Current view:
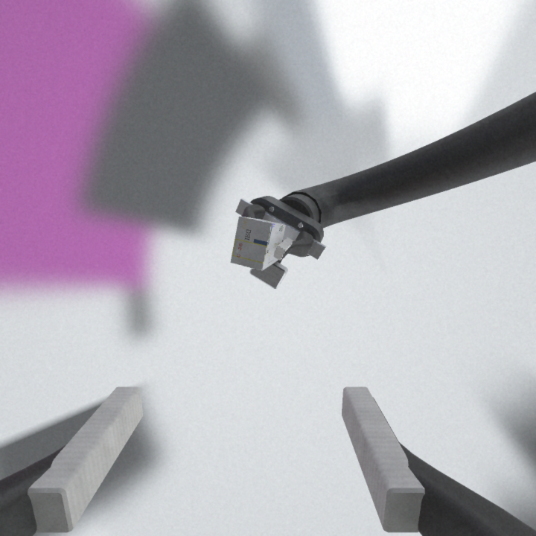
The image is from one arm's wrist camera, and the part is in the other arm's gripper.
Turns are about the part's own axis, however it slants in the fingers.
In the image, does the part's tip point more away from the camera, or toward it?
Toward
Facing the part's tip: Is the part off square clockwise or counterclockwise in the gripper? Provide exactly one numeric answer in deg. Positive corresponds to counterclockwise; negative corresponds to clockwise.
17
